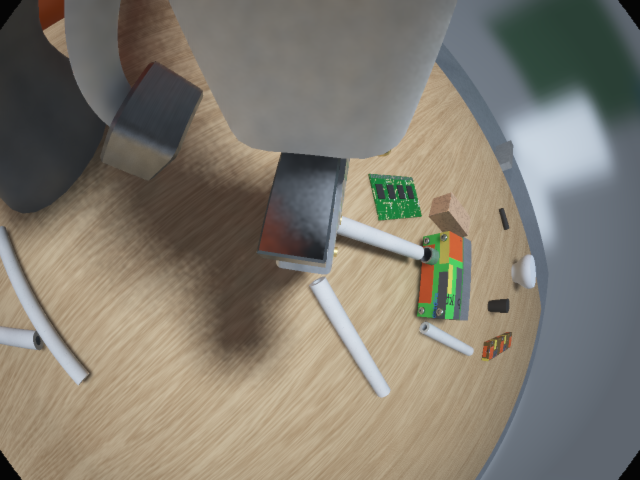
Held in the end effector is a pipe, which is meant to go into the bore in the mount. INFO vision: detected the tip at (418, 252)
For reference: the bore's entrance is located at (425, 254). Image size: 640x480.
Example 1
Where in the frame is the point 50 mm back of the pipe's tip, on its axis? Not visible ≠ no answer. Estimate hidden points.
(377, 238)
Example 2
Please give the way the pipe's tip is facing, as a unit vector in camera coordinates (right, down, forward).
[0.86, 0.25, 0.45]
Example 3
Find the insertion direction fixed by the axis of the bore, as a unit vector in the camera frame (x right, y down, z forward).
[0.87, 0.25, 0.42]
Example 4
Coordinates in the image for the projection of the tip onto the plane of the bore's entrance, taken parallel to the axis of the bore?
(425, 255)
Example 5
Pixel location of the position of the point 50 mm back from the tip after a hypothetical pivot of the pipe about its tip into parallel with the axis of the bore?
(375, 238)
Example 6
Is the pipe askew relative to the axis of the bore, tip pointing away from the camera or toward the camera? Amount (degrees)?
Away, 1°
